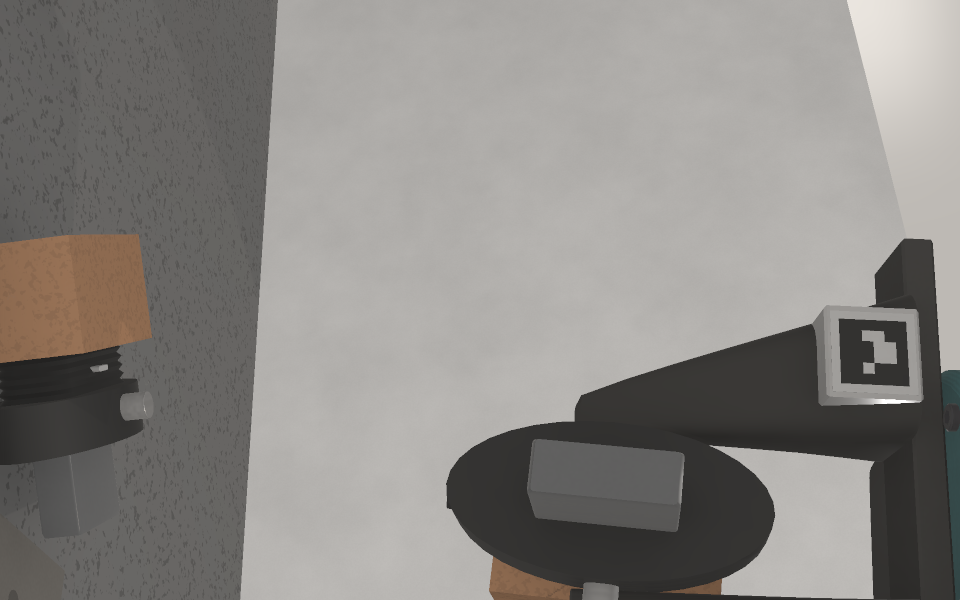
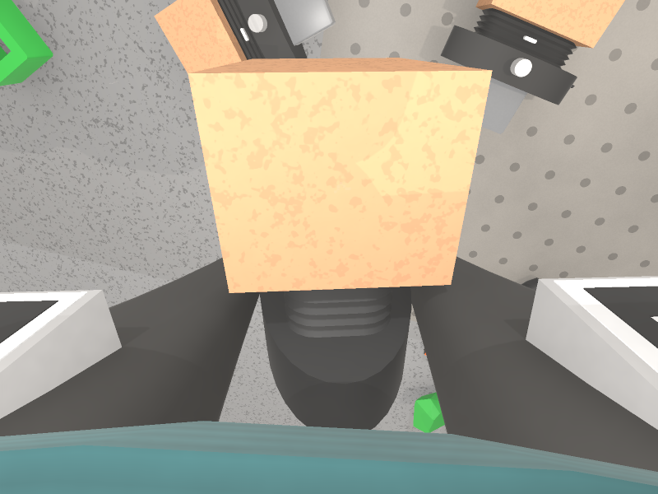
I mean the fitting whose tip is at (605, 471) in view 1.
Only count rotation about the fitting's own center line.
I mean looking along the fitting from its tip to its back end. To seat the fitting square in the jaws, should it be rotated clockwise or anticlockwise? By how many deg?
anticlockwise, 4°
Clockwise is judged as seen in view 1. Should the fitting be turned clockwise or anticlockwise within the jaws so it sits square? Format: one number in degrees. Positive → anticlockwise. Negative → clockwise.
+4
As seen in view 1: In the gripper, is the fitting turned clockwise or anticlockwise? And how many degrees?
clockwise, 4°
